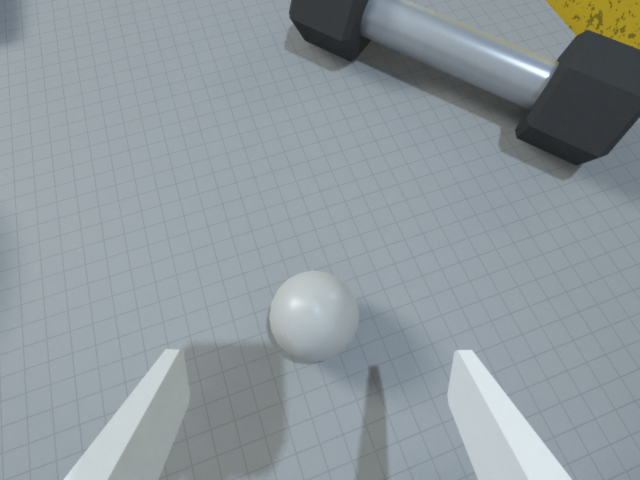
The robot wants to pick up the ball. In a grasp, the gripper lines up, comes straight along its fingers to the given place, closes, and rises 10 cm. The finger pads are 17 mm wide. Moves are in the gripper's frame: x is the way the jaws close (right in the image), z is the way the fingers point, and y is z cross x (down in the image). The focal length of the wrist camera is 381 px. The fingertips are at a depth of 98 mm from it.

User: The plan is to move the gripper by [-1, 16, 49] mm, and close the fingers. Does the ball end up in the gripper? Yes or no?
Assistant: Yes

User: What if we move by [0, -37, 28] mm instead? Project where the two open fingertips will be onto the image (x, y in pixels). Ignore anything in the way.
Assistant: [202, 201] and [436, 202]
